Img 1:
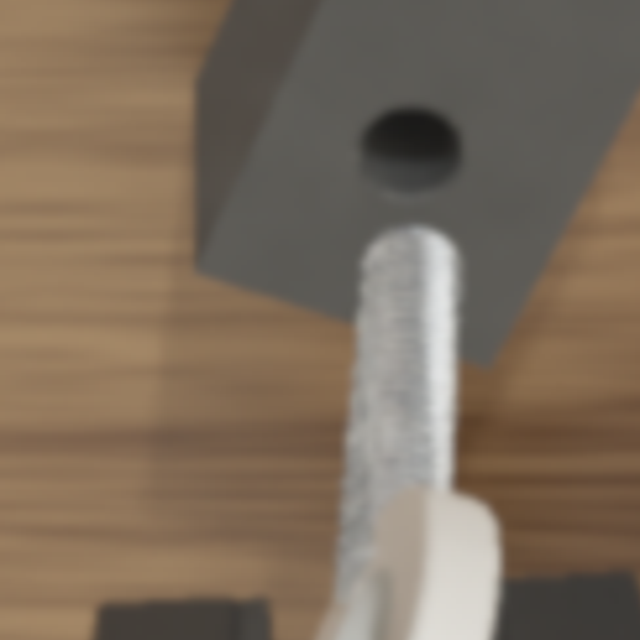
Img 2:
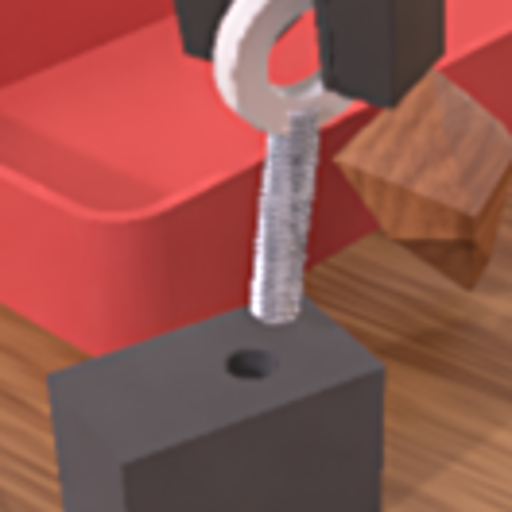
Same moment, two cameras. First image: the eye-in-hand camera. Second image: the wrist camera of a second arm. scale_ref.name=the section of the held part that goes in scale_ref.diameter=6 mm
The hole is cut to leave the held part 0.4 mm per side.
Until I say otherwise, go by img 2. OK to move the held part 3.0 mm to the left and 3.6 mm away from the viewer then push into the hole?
No. That move goes the wrong way. Swing the held part's back end 6° to the left and 3° away from the viewer, pivoting on its leading end. Shift the held part 3.0 mm to the left and 3.6 mm toward the viewer. Then slide it straight in.
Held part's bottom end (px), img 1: (412,263)
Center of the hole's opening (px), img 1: (409,153)
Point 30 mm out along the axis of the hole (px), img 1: (448,446)
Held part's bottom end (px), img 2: (274,310)
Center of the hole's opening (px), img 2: (252,362)
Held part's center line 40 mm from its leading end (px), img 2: (305,23)
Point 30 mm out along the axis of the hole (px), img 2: (245,153)
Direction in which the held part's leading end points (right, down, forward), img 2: [-0.08, 0.78, 0.62]
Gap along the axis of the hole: 5.5 mm
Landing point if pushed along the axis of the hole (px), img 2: (275,345)
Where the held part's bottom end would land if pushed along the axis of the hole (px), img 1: (406,215)
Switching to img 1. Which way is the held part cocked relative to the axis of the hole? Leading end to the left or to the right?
Right
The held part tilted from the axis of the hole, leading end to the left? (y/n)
No
